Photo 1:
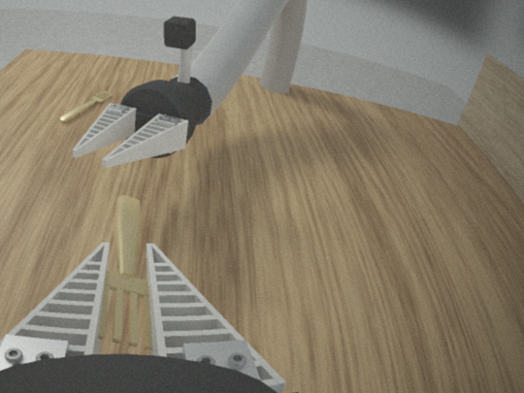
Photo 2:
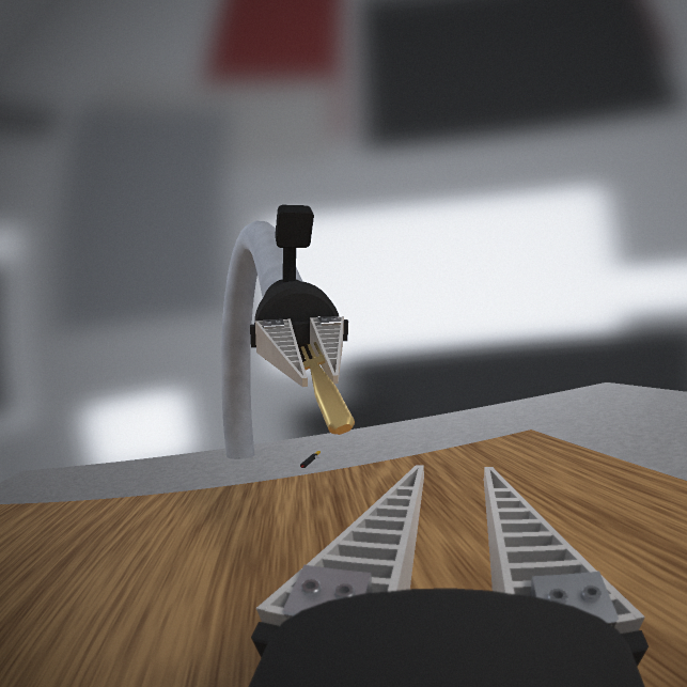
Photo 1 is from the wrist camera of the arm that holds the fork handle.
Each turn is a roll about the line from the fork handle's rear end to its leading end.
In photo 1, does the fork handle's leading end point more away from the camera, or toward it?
away
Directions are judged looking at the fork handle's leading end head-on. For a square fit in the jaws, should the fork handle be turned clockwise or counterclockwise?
clockwise
